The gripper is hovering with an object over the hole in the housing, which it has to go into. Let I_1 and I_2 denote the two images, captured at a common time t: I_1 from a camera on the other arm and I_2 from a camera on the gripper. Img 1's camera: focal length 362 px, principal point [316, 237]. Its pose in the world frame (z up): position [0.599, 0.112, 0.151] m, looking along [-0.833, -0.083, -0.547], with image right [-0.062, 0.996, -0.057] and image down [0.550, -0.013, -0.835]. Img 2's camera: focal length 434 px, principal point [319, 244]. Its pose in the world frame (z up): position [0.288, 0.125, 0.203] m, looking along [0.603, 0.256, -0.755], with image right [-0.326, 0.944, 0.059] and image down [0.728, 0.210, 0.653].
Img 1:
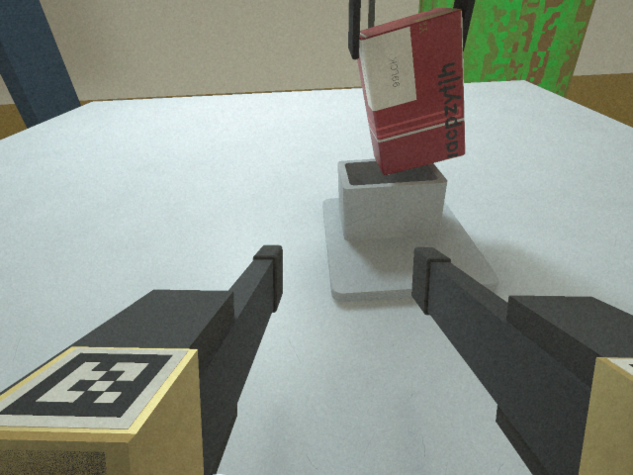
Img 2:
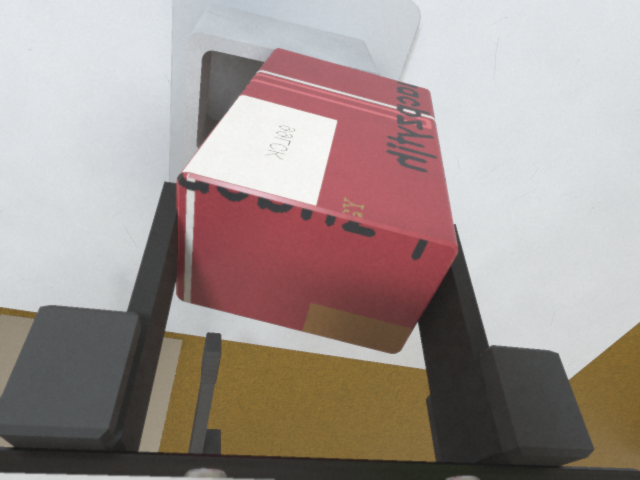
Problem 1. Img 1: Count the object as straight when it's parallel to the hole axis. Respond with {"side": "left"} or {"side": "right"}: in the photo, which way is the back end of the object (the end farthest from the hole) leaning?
{"side": "left"}
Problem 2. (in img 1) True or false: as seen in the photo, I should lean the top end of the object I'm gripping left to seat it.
False
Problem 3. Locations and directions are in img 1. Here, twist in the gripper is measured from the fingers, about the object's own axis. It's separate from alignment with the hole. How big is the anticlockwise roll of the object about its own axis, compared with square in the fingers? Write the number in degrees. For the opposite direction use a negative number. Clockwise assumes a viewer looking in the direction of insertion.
0
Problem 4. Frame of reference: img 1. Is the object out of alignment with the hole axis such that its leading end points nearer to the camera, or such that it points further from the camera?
Further
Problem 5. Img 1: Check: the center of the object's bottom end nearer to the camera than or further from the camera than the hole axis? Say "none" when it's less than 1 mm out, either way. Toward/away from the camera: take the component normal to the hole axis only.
Further
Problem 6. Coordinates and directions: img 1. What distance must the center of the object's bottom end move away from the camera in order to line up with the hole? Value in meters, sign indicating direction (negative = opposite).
-0.0135
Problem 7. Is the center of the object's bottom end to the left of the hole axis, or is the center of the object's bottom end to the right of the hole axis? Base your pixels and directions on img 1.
Right
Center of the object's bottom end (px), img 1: [416, 155]
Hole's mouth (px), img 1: [388, 170]
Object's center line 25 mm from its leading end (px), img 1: [413, 121]
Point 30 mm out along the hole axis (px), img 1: [391, 128]
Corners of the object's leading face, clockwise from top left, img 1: [374, 156], [446, 137], [465, 155], [384, 175]
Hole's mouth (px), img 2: [278, 119]
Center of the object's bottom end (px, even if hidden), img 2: [340, 118]
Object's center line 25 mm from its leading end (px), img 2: [332, 149]
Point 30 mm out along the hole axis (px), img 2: [277, 159]
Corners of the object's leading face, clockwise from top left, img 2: [275, 48], [430, 91], [396, 178], [261, 142]
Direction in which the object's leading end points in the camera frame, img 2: [0.13, -0.63, 0.77]
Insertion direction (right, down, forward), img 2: [-0.06, -0.65, 0.76]
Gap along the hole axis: 0.0066 m
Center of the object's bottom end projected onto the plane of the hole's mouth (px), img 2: [338, 110]
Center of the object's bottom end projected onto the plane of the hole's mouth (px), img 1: [416, 164]
